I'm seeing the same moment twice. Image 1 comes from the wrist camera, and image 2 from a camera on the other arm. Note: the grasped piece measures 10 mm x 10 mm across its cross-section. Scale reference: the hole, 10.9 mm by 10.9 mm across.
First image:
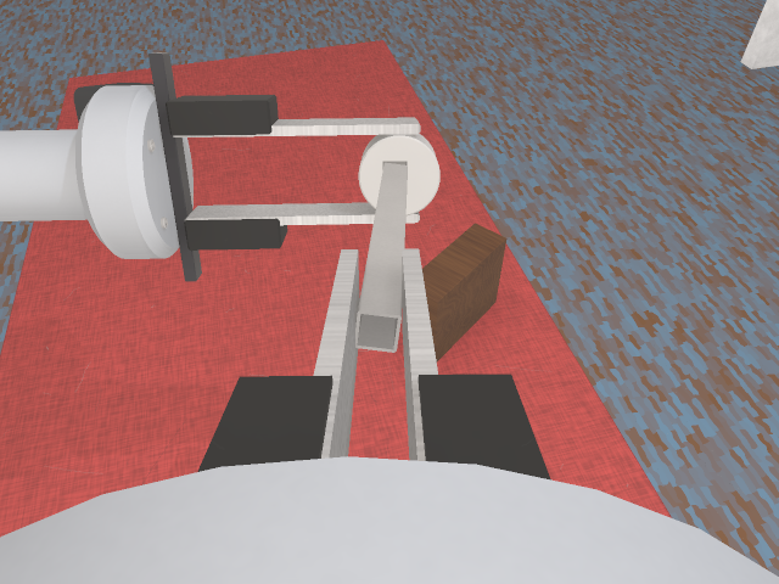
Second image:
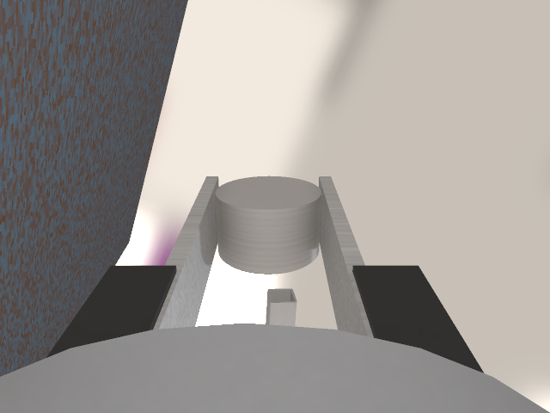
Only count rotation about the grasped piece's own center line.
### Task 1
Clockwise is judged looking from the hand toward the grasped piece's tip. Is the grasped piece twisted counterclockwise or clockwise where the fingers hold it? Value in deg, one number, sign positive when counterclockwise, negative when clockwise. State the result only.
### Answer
-7

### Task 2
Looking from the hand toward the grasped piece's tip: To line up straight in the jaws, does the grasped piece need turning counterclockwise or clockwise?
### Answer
Counterclockwise

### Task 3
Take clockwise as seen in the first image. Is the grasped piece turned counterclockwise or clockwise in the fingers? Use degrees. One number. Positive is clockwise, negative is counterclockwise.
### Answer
7
